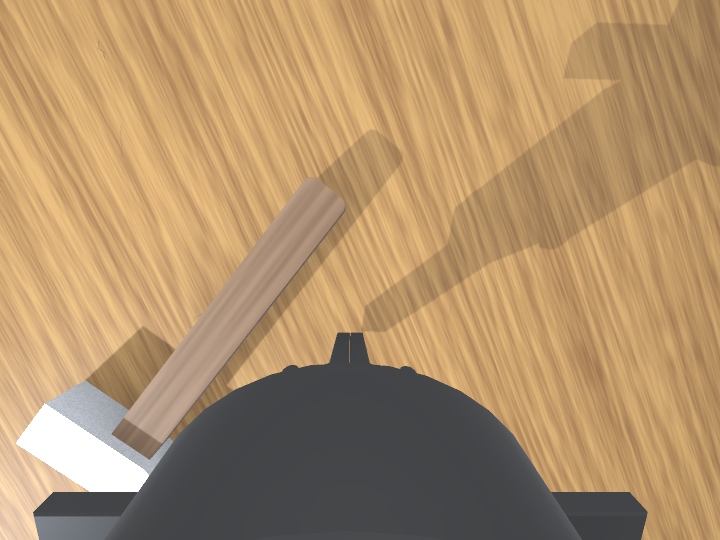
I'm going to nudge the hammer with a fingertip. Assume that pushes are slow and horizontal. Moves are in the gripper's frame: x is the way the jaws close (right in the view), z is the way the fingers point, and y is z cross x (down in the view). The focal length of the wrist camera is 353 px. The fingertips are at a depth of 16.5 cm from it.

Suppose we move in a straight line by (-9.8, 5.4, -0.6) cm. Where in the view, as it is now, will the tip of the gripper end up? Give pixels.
(142, 451)

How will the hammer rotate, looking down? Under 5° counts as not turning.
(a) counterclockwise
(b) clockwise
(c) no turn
c
